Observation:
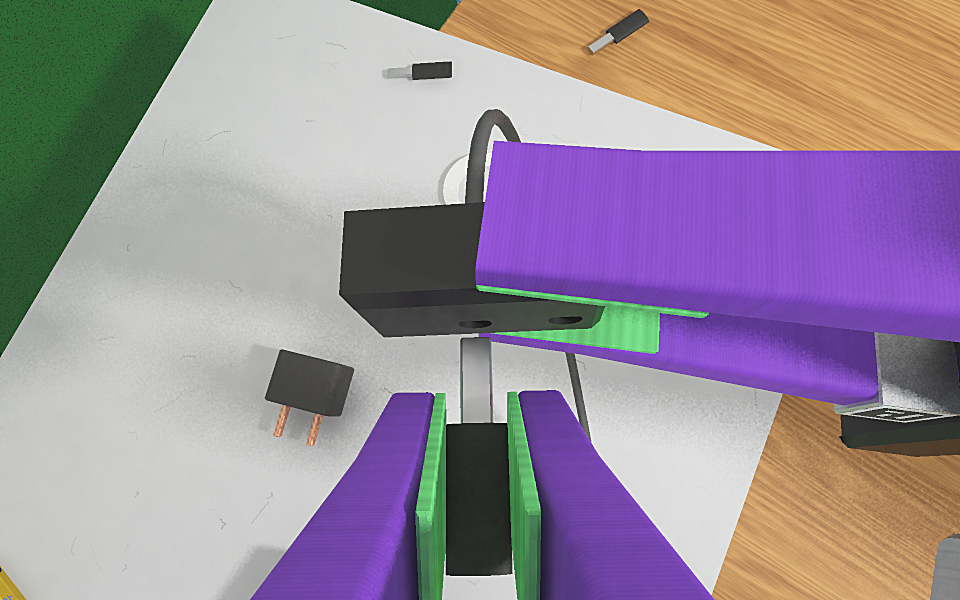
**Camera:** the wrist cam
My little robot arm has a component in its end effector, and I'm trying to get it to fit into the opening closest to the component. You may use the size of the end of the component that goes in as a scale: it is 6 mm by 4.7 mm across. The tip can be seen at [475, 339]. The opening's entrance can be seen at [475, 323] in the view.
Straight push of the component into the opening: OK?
No. Turn the component 6° anticlockwise, as seen from its rear end. Then slide it straight in.
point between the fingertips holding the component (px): [477, 448]
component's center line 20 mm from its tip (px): [477, 448]
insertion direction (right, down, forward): [-0.02, -0.95, 0.31]
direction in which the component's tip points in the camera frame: [-0.02, -0.95, 0.31]
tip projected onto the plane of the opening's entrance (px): [475, 323]
